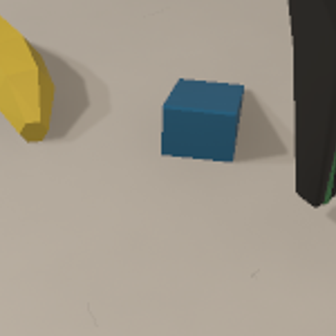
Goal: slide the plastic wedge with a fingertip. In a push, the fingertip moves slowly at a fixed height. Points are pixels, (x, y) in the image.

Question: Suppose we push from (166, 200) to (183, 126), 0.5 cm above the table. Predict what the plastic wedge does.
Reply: It slides, and turns clockwise by about 25° (seen from above).
